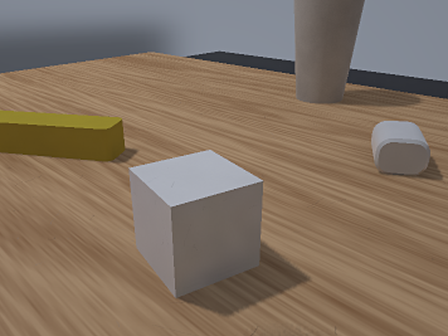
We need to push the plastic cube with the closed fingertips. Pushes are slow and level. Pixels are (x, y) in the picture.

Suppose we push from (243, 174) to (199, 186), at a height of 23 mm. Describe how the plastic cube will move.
It slides, and turns counterclockwise by about 25° (seen from above).
